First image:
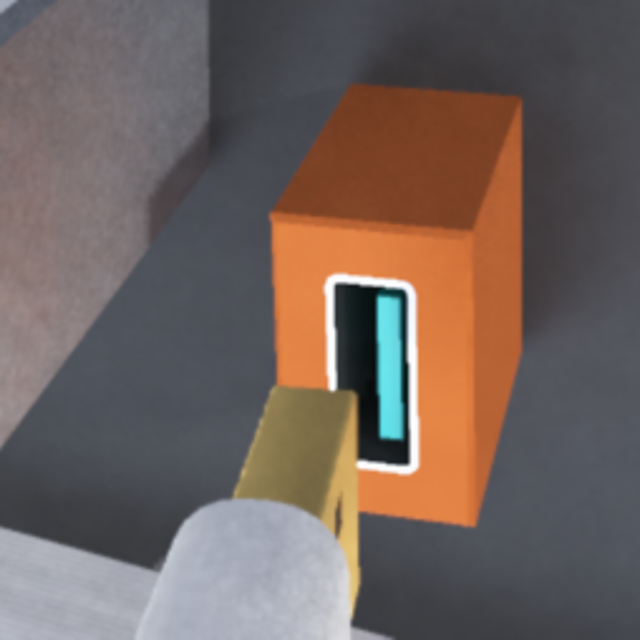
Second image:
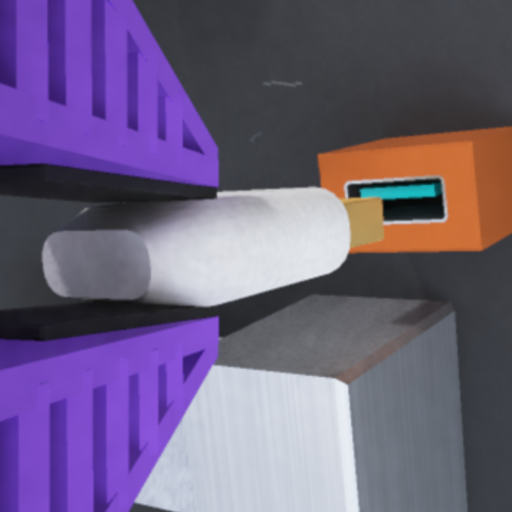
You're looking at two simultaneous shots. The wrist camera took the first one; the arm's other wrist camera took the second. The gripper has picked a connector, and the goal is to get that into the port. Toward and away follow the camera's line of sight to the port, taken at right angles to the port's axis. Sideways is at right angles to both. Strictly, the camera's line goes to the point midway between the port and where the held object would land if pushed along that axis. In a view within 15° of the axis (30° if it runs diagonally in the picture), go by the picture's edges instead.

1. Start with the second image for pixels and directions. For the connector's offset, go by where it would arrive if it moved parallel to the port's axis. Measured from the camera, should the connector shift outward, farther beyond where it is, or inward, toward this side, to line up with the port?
Inward
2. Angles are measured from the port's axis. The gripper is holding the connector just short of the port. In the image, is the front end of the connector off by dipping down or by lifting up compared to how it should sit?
down
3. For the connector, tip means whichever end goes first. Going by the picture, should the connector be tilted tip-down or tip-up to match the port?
tip-up
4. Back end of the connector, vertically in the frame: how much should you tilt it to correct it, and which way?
5°, down
